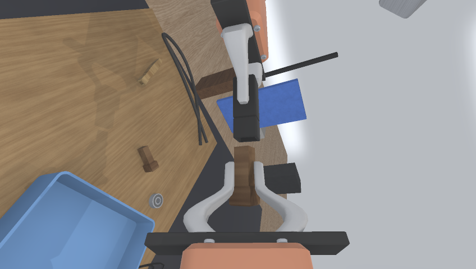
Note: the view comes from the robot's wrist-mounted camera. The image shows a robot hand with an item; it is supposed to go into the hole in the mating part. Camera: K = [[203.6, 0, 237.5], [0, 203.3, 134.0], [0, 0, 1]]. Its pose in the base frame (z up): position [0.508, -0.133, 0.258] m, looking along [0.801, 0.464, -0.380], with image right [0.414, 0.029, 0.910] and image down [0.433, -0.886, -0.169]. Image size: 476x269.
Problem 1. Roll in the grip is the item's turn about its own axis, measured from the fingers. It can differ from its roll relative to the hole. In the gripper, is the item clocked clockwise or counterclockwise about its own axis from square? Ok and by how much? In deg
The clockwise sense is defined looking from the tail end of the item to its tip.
Unclear from this view: probably between 14° counterclockwise and 44° counterclockwise. A closer look or another angle would help.
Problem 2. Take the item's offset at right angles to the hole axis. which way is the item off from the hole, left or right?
left
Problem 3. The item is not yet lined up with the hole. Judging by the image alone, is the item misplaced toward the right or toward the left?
Toward the left
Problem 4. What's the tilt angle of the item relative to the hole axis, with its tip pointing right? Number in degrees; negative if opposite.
1
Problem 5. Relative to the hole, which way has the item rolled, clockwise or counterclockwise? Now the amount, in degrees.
Hard to tell from this view: somewhere between 1° clockwise and 30° counterclockwise. A closer look or another angle would help.
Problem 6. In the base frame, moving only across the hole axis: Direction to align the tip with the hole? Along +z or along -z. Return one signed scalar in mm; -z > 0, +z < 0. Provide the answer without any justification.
-2
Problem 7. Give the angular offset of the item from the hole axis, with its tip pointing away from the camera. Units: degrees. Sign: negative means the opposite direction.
0
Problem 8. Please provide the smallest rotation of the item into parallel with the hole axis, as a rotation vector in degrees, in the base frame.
[-1, 0, 0]
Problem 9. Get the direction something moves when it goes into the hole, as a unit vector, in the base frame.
[-0.22, 0.97, 0.06]
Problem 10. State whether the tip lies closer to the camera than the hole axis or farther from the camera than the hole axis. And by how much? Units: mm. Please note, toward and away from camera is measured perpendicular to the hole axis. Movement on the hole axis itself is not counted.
Hard to tell from this view: somewhere between 7 mm closer and 7 mm farther. A closer look or another angle would help.
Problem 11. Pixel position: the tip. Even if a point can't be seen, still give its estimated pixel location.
(244, 147)
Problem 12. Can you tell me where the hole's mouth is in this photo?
(247, 139)
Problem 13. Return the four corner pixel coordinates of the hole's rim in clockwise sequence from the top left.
(236, 138), (254, 136), (257, 140), (240, 141)
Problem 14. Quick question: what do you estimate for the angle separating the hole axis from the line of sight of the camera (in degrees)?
77
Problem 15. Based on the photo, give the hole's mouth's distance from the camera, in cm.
14.5 cm
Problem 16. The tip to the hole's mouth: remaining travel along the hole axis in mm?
6 mm
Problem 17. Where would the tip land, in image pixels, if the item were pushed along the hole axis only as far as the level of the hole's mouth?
(244, 139)
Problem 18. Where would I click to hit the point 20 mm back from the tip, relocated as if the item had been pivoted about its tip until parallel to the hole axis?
(245, 176)
